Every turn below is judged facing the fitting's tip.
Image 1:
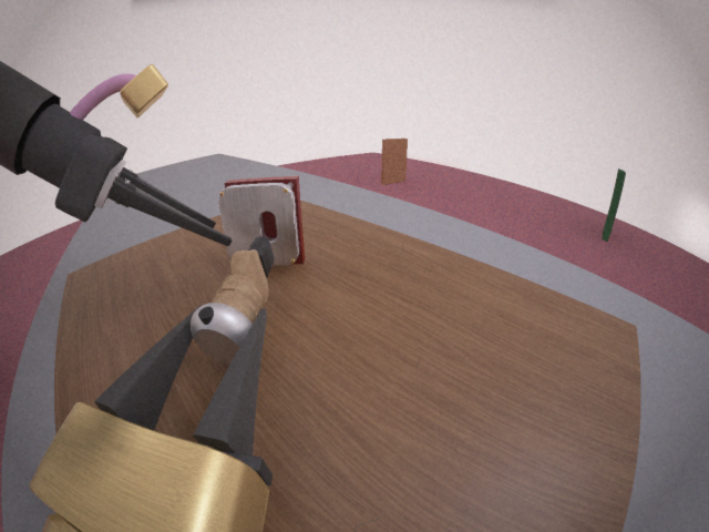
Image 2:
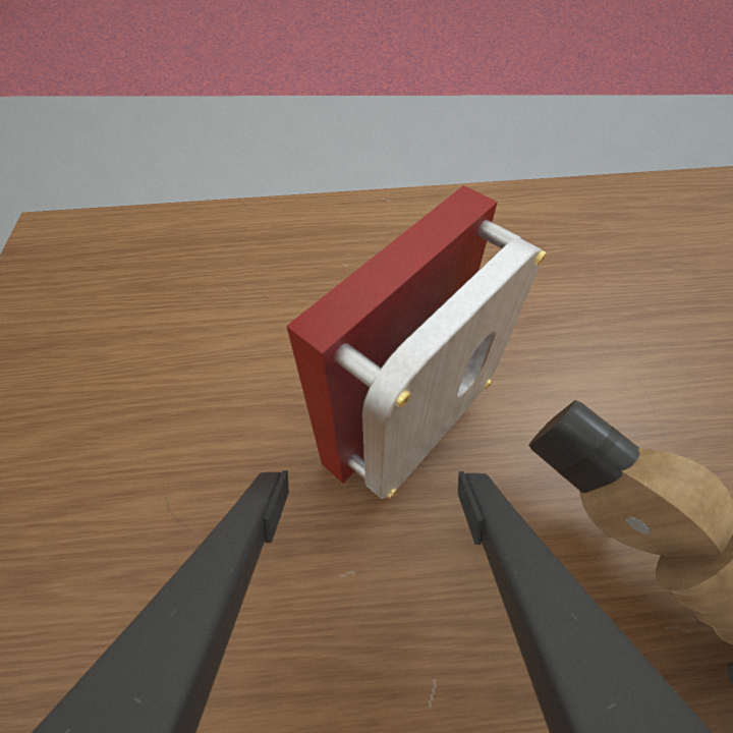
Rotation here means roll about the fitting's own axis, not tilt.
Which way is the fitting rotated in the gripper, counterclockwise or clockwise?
Clockwise
